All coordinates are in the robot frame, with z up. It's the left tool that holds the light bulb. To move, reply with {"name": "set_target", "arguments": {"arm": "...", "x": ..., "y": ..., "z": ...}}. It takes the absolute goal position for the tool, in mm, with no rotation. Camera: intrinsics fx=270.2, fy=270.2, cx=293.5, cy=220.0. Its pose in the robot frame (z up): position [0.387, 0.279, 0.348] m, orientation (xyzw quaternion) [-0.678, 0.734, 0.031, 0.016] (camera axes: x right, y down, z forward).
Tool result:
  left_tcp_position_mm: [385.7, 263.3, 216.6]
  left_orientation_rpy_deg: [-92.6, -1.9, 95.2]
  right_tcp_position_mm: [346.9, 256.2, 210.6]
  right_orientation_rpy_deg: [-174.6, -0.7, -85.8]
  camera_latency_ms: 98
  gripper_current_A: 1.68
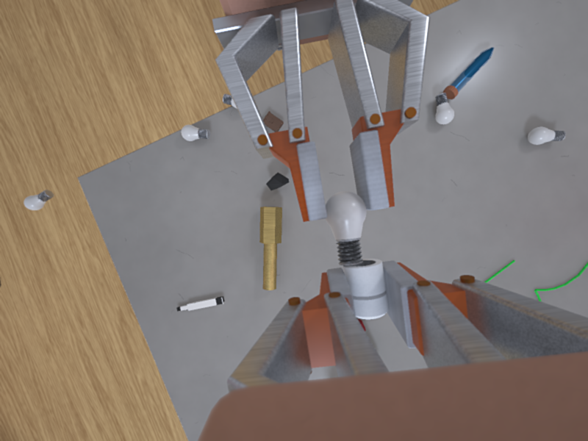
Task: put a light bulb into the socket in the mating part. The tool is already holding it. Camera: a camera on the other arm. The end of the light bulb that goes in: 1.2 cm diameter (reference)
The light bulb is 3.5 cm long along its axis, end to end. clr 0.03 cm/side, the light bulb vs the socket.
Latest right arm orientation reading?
[-174.6, -0.7, -85.8]
